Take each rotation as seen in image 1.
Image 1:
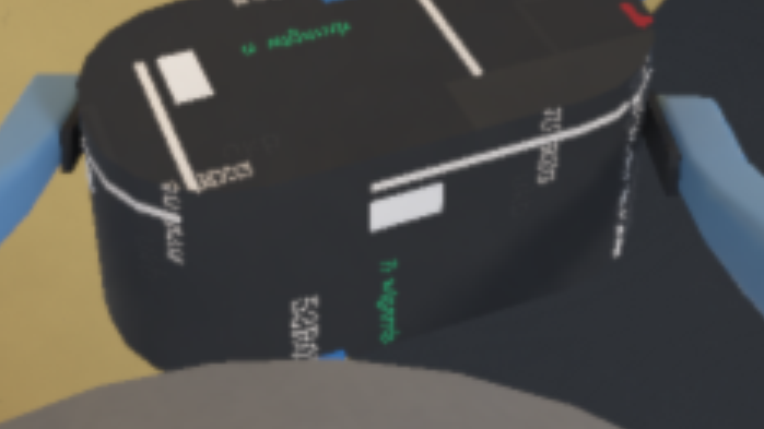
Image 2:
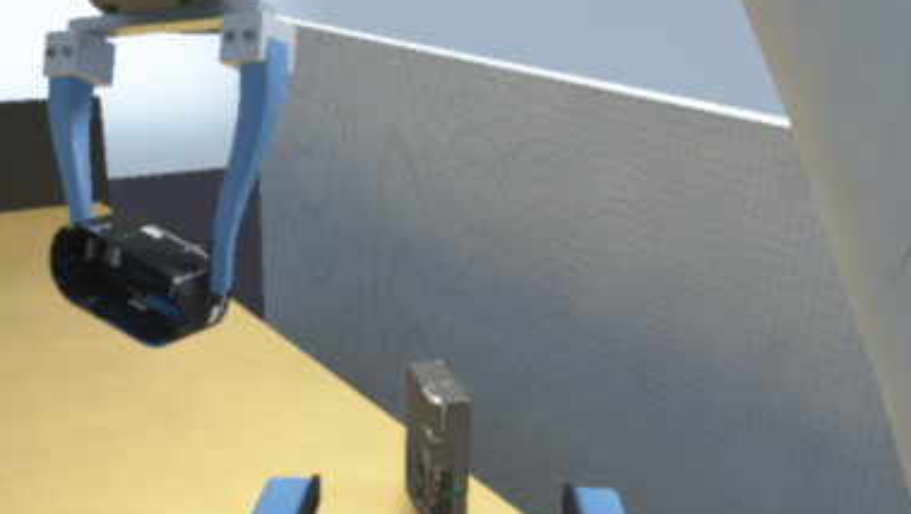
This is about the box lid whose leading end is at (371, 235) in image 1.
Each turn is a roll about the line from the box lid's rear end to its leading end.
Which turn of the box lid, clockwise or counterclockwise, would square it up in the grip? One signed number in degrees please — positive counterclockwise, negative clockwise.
-24
